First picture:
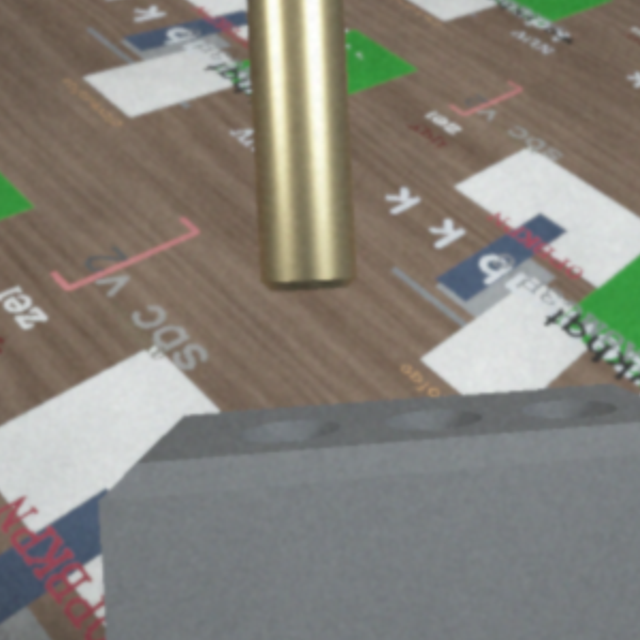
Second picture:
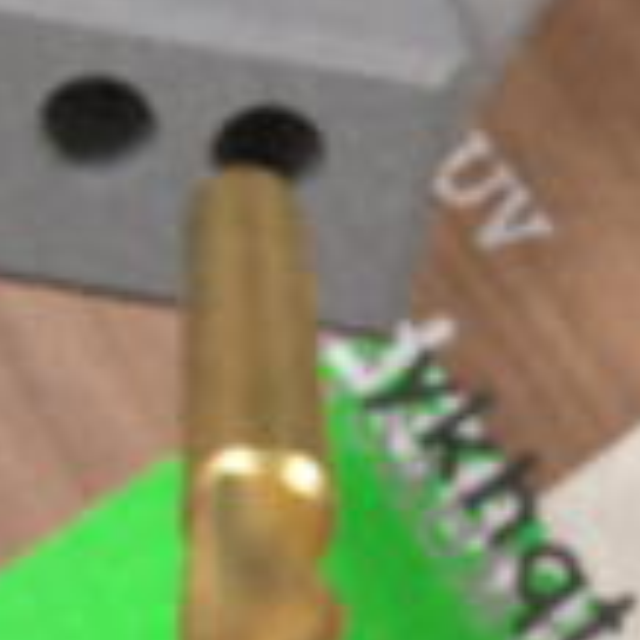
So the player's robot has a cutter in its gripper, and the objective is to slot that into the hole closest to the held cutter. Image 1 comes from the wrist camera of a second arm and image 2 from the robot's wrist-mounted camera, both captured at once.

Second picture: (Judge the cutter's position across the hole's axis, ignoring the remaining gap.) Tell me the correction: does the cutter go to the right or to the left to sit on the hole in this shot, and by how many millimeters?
To the right, 1.9 millimeters
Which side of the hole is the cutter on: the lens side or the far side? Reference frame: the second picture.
the lens side
